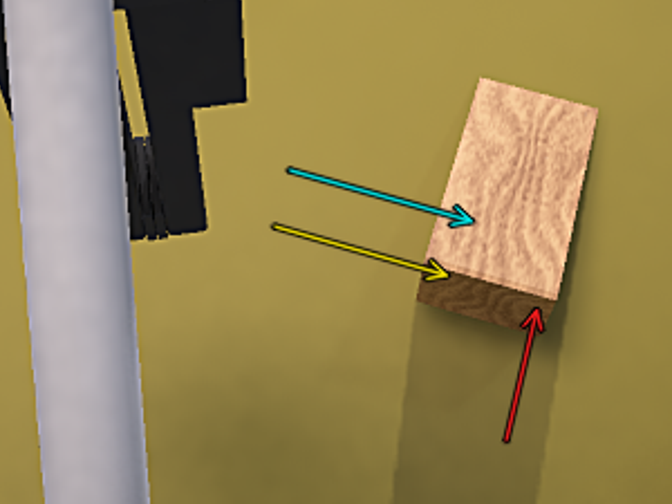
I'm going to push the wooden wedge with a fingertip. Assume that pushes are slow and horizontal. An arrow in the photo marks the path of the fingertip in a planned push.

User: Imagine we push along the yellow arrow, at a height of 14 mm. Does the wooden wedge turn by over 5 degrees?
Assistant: Yes.
